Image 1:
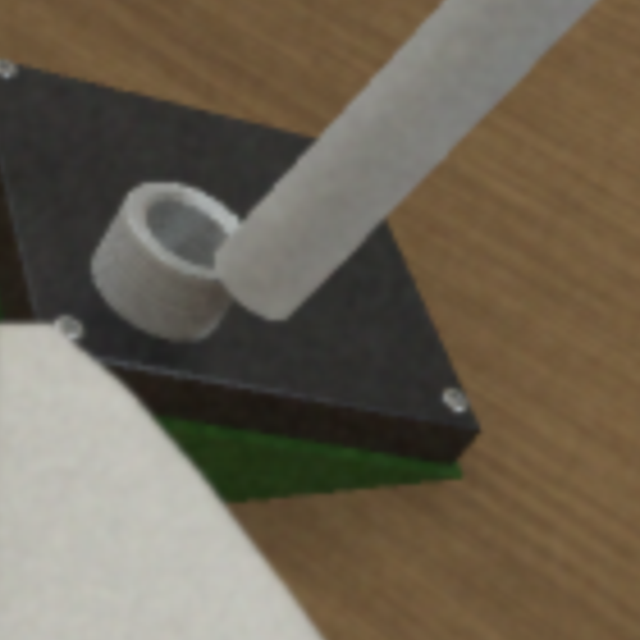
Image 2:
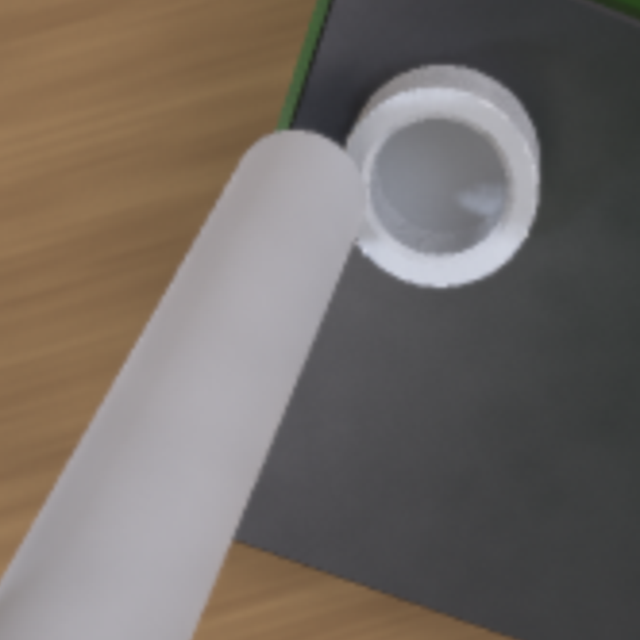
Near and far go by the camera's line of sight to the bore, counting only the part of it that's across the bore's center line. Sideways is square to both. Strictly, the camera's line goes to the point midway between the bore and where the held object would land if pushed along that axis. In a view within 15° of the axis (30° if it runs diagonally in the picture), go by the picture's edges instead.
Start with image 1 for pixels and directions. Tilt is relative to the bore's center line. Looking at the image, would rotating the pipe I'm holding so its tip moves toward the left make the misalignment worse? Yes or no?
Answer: Yes
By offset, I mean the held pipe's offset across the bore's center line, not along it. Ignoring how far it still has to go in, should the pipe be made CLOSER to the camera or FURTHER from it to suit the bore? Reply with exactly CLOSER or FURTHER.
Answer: FURTHER
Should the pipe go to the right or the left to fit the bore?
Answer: It should go to the left.
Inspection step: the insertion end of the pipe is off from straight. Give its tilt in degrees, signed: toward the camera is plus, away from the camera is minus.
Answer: 5.1°
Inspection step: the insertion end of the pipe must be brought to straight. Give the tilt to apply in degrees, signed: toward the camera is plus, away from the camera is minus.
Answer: -5.1°
